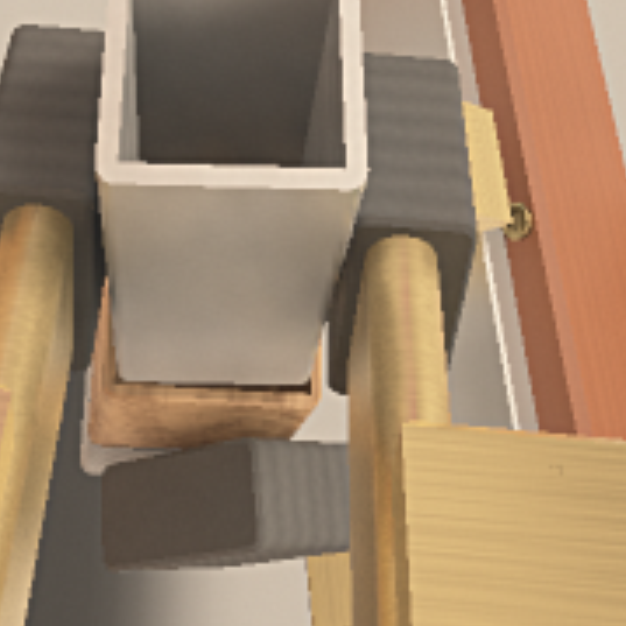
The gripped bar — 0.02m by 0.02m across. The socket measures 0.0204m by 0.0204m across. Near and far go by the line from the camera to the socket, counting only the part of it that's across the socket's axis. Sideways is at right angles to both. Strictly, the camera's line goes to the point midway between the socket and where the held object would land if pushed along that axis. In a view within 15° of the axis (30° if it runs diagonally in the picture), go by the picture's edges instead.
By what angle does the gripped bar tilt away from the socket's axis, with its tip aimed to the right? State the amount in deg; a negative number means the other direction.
6
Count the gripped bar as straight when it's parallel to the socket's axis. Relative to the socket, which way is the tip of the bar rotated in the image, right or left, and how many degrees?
Right, 6 degrees
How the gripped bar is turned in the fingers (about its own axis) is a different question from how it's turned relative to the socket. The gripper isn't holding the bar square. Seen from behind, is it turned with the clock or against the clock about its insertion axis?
It's turned against the clock.
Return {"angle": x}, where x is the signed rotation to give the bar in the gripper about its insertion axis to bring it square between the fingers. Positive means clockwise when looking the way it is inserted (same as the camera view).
{"angle": 4}
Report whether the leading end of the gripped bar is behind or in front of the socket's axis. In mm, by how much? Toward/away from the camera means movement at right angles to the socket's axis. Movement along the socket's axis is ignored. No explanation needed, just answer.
0 mm
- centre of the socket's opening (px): (215, 288)
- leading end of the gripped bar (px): (215, 283)
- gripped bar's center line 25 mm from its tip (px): (222, 194)
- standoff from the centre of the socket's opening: 1 mm
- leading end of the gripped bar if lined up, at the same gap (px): (216, 284)
